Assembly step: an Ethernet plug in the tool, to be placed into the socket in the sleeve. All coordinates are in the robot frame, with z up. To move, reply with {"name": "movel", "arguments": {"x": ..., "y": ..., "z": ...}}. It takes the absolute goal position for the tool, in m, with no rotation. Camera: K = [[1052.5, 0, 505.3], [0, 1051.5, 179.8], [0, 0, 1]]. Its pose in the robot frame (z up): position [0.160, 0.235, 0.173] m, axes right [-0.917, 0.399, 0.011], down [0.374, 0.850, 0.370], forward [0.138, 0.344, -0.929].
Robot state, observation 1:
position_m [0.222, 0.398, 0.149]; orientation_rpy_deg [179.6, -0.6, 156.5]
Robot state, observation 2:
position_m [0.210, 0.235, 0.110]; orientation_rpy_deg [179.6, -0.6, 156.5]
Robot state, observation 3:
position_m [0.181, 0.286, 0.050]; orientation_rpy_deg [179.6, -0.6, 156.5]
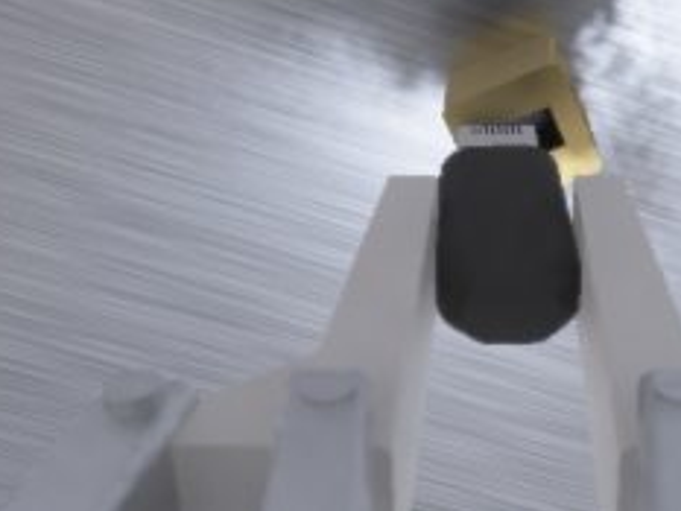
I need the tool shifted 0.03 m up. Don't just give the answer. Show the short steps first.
Now at [0.181, 0.286, 0.050]
Move by [0.000, 0.000, 0.030]
x: 0.181 + 0.000 = 0.181
y: 0.286 + 0.000 = 0.286
z: 0.050 + 0.030 = 0.080
Final answer: {"name": "movel", "arguments": {"x": 0.181, "y": 0.286, "z": 0.080}}
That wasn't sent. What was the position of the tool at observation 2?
[0.210, 0.235, 0.110]
